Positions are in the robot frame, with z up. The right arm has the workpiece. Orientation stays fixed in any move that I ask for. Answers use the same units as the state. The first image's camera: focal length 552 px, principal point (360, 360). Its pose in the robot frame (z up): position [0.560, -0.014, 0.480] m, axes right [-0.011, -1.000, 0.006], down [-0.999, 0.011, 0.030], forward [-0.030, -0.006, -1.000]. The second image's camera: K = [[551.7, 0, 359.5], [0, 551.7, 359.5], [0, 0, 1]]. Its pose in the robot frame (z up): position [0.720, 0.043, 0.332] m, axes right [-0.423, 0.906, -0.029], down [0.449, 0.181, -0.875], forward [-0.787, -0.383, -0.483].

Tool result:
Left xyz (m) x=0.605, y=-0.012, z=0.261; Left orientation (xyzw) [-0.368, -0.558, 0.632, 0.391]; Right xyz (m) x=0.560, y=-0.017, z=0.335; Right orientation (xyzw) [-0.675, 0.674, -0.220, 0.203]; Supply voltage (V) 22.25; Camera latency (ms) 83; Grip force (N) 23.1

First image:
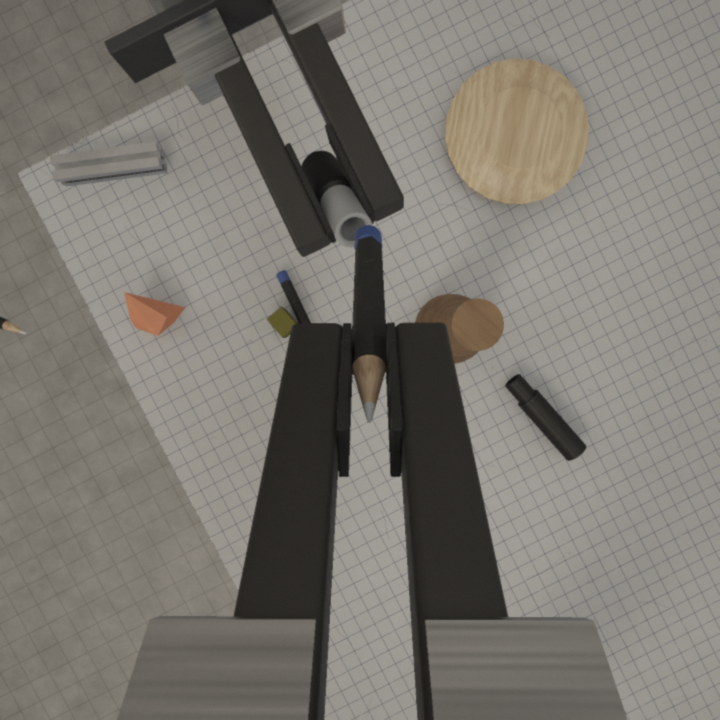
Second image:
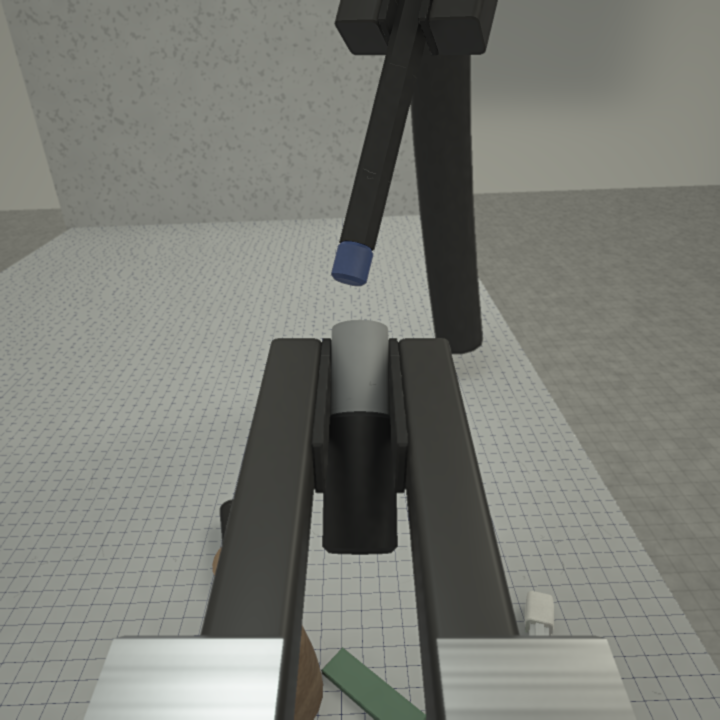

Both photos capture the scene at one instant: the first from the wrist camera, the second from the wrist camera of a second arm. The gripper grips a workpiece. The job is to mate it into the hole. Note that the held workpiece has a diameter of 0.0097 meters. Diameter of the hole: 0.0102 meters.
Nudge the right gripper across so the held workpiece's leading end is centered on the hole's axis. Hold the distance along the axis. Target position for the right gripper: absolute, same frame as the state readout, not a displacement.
x=0.557, y=-0.015, z=0.333
